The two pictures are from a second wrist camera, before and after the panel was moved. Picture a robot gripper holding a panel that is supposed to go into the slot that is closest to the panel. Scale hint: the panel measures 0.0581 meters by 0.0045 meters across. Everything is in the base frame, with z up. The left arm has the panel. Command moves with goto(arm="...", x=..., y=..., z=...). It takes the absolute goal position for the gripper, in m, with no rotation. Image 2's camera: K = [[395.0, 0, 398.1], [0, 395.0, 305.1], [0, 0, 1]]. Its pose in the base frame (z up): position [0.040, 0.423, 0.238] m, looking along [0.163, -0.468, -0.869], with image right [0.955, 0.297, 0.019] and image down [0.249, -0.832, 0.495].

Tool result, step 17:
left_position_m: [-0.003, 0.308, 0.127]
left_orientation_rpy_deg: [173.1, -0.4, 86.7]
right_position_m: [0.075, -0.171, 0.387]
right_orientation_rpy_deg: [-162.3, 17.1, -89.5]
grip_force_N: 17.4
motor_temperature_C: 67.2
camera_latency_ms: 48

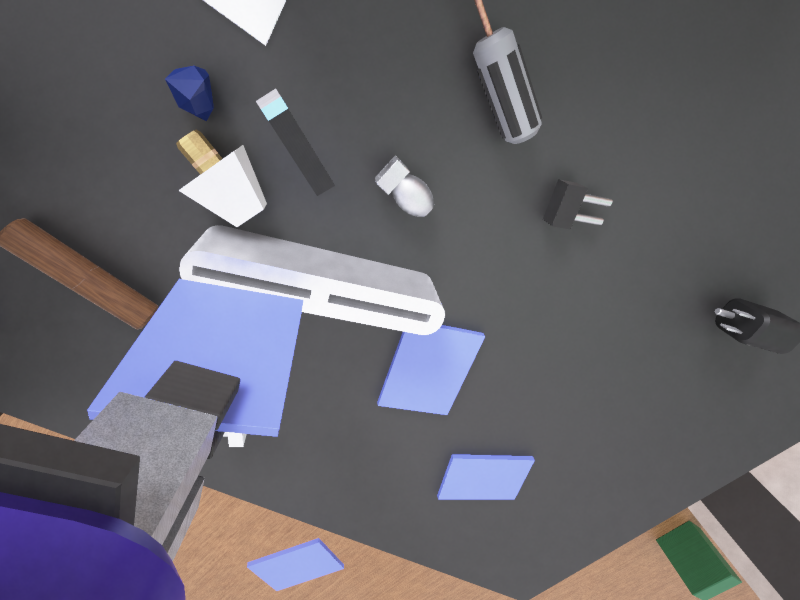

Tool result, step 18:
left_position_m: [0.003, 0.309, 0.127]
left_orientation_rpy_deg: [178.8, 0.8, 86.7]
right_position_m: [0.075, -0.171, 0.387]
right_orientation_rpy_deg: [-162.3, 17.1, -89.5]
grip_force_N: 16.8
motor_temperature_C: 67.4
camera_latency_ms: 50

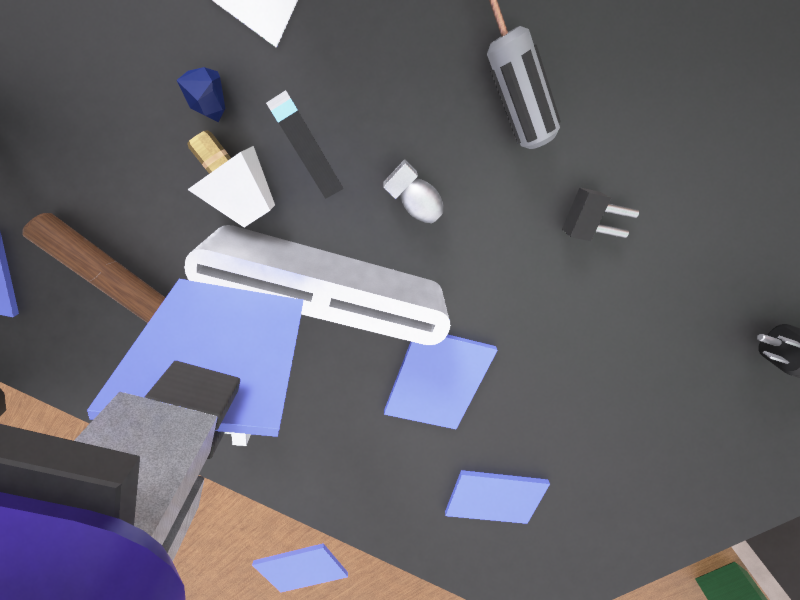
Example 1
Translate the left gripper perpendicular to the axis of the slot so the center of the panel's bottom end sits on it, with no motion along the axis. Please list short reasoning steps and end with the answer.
Now at [0.003, 0.309, 0.127]
Move by [0.003, 0.001, 0.000]
x: 0.003 + 0.003 = 0.006
y: 0.309 + 0.001 = 0.310
z: 0.127 + 0.000 = 0.127
Answer: goto(arm="left", x=0.006, y=0.310, z=0.127)
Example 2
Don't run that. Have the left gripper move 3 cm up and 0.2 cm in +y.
goto(arm="left", x=0.003, y=0.311, z=0.157)
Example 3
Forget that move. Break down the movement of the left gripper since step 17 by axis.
[0.006, 0.001, 0.000]
